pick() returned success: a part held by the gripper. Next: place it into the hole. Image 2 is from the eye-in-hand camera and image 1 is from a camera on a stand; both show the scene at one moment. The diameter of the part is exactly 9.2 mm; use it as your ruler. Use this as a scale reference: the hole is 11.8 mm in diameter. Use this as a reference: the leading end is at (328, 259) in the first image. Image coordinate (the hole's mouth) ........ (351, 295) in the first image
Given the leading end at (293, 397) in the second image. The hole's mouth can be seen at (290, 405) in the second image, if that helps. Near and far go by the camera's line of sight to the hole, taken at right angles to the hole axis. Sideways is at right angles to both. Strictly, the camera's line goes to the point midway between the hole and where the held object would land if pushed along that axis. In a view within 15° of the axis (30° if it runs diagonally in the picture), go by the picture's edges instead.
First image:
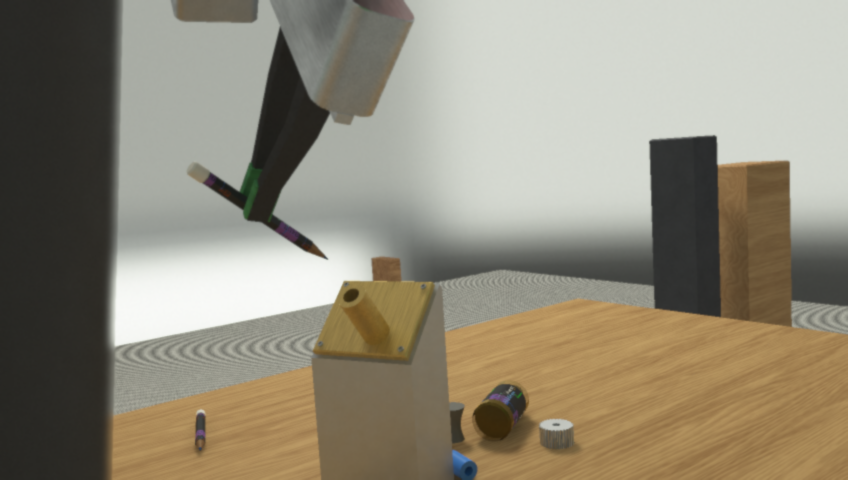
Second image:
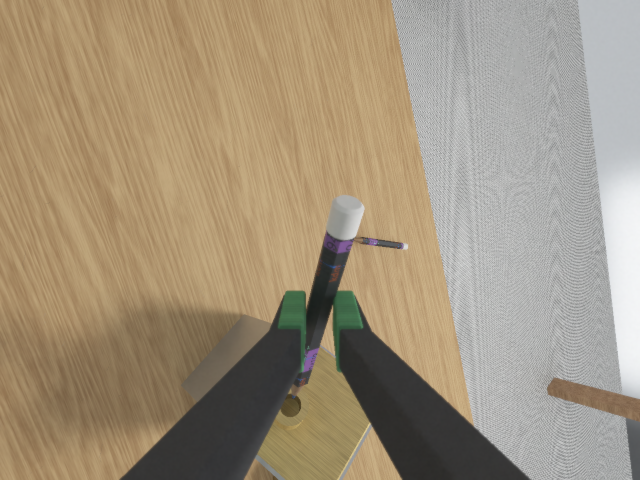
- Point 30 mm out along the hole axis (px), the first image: (332, 267)
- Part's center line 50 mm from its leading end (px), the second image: (312, 329)
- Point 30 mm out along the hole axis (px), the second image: (292, 398)
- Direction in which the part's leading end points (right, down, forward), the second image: [-0.18, 0.78, 0.60]
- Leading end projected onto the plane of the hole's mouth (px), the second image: (290, 406)
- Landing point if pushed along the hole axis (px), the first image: (351, 294)
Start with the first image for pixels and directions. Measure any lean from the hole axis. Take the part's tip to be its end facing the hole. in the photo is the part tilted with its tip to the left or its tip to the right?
right
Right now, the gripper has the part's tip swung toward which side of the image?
Right
